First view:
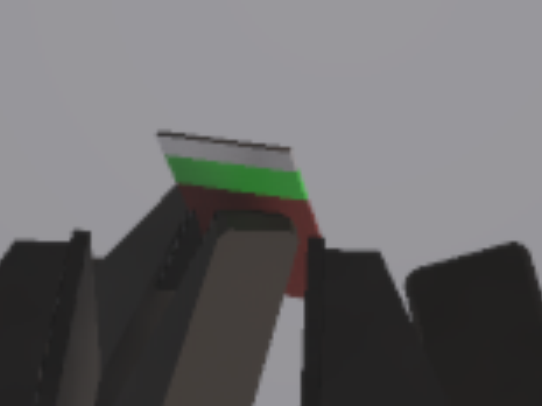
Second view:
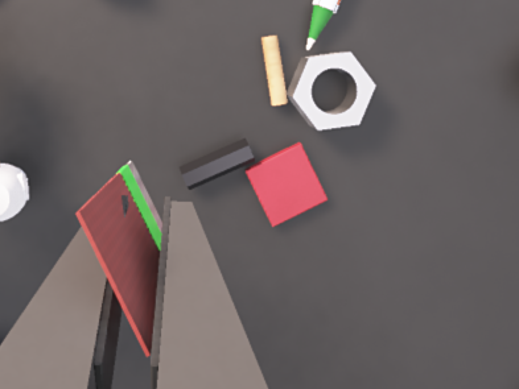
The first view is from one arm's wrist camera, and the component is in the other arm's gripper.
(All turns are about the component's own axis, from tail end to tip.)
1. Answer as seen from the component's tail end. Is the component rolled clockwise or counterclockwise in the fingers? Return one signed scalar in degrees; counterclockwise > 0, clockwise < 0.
28
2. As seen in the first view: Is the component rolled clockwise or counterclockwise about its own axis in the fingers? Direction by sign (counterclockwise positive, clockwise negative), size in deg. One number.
-28
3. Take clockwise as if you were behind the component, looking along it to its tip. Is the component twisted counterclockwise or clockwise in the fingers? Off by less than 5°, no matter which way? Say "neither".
Counterclockwise
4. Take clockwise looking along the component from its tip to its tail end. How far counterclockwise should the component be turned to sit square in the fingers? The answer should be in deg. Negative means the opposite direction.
28
